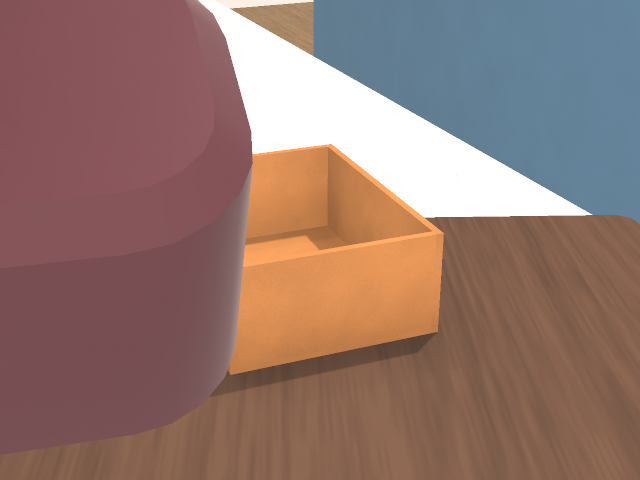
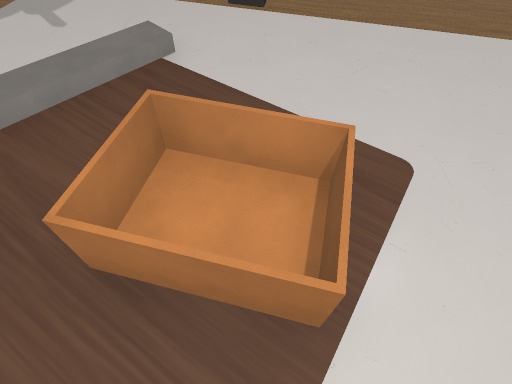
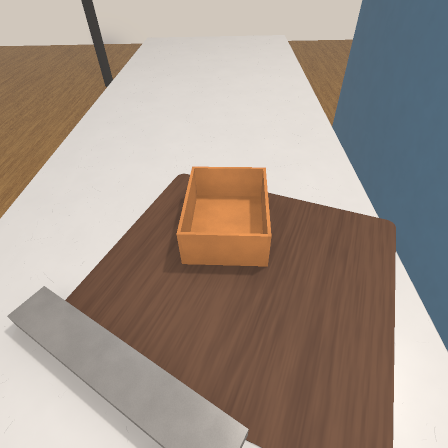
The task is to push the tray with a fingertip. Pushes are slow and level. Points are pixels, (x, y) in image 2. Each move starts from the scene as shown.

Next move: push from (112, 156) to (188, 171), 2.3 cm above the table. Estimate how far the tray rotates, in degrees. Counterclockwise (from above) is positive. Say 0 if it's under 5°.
-9

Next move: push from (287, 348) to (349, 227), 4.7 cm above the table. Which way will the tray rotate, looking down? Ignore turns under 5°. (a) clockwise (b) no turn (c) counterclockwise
c

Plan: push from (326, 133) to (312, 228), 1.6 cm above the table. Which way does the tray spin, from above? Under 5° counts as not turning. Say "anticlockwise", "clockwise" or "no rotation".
clockwise
